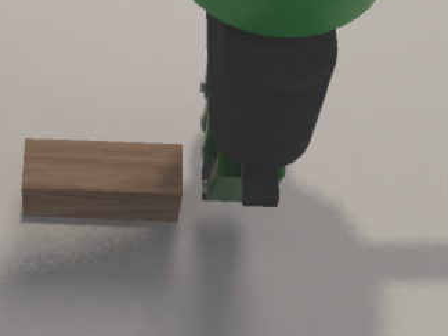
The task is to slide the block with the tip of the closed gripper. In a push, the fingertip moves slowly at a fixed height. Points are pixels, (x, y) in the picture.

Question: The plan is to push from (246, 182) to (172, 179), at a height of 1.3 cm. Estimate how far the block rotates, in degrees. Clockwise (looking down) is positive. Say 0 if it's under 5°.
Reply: 0
